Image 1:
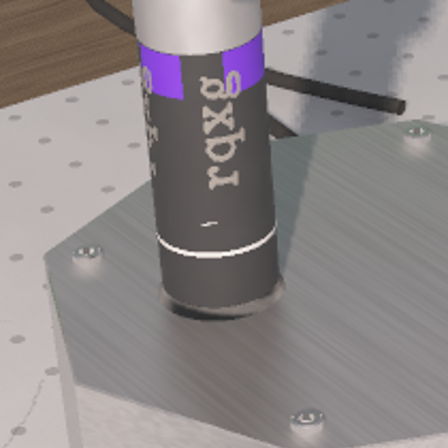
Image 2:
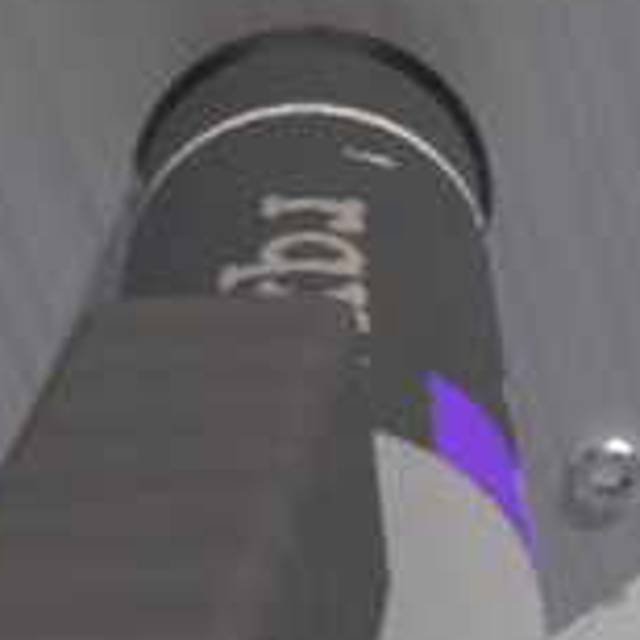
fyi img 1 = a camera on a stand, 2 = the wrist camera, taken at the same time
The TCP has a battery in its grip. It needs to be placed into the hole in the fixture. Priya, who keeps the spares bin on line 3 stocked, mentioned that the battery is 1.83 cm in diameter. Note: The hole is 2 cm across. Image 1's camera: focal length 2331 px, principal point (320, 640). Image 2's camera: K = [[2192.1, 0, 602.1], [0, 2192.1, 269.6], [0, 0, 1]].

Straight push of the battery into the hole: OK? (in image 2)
Yes. It's lined up and straight, so slide it straight in.
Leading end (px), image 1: (221, 279)
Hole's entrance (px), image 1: (221, 288)
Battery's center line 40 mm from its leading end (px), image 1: (199, 36)
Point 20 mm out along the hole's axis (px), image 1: (211, 172)
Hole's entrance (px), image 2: (312, 197)
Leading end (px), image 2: (311, 204)
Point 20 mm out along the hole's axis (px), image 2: (308, 361)
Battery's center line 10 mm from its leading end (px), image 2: (309, 281)
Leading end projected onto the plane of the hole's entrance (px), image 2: (312, 192)
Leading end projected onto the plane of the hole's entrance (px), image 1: (221, 289)
